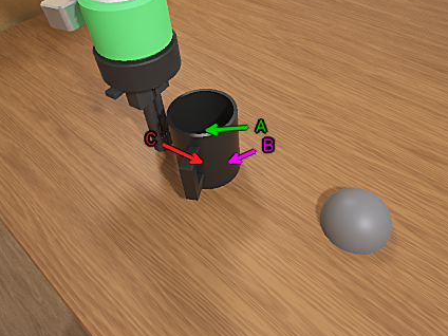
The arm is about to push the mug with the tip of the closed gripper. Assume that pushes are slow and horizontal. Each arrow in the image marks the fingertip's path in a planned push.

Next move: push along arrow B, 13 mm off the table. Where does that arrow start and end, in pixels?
From [253, 151] to [230, 161]

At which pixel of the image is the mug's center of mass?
[205, 147]

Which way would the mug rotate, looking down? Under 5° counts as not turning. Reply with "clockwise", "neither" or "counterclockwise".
clockwise
